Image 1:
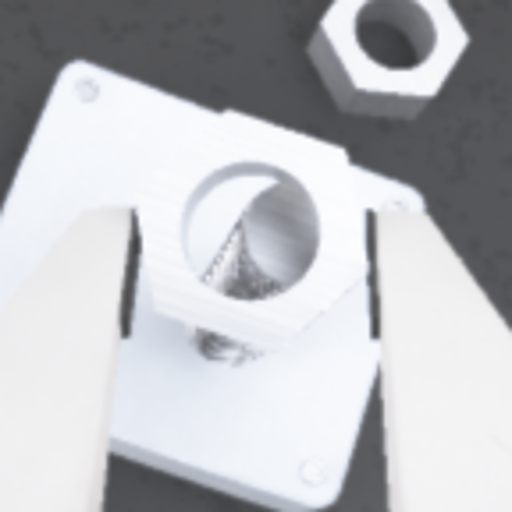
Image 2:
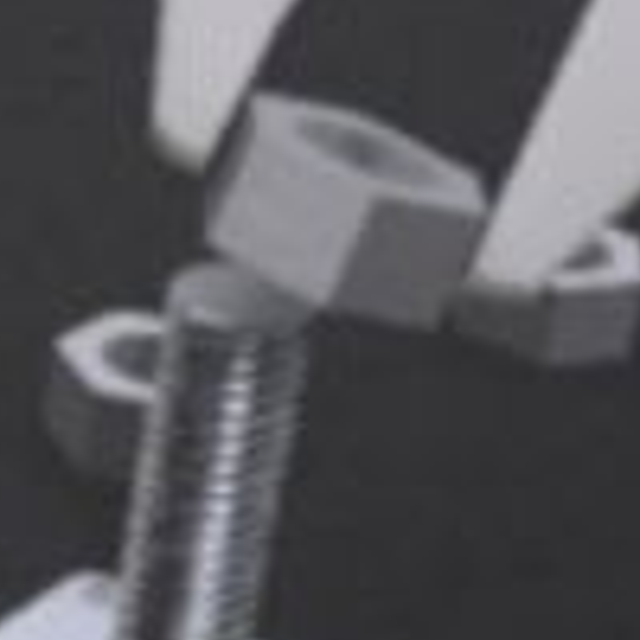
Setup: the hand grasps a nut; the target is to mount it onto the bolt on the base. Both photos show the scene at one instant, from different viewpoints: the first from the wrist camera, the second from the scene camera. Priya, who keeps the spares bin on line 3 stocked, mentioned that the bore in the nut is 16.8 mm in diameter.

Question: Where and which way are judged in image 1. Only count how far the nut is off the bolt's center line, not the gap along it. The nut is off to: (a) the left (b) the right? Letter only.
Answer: a
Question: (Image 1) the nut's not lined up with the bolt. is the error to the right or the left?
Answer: to the left
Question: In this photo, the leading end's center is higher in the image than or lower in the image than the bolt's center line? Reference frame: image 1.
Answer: Lower
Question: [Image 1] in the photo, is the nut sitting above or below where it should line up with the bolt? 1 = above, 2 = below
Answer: 2
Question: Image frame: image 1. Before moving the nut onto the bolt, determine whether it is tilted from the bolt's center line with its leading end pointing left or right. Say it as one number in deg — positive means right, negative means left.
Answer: +11
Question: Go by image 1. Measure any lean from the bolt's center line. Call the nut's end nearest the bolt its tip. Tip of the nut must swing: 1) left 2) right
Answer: 1
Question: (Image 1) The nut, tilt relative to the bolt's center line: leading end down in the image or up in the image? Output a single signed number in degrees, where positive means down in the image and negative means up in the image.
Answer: -11
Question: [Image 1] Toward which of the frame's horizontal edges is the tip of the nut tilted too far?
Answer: Toward the top edge
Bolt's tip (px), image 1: (299, 233)
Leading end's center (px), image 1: (253, 240)
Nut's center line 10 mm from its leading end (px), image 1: (251, 233)
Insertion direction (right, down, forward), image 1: [-0.28, 0.39, 0.88]
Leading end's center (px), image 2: (316, 265)
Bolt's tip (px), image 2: (242, 293)
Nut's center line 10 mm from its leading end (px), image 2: (353, 183)
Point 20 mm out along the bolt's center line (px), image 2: (273, 126)
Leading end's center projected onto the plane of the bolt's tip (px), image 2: (309, 299)
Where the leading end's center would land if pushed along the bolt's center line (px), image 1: (248, 248)
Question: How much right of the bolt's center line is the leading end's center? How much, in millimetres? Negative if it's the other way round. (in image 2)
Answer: +7
